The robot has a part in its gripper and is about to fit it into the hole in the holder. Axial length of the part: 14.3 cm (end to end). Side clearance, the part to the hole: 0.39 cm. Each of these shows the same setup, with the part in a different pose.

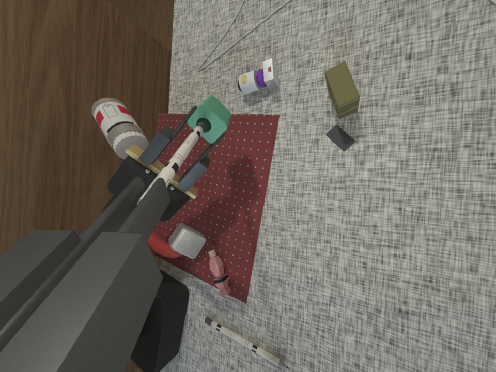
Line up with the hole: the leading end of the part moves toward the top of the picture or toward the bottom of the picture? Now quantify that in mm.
0 mm
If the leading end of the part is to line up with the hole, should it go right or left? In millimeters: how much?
right, 2 mm

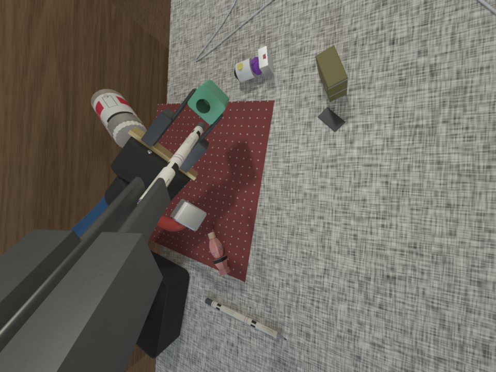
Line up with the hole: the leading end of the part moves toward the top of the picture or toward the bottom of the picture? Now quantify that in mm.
up, 14 mm
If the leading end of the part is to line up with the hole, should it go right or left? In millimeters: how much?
left, 2 mm

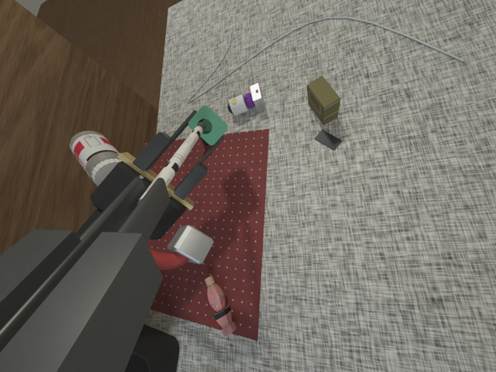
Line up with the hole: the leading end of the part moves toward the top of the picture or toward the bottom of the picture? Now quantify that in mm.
down, 1 mm
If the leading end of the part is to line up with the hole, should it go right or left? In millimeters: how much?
right, 2 mm

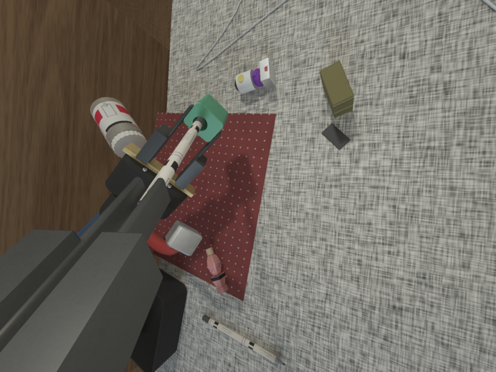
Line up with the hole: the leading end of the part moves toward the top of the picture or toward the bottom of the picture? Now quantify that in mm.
down, 5 mm
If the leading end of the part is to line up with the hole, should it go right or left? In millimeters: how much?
left, 2 mm
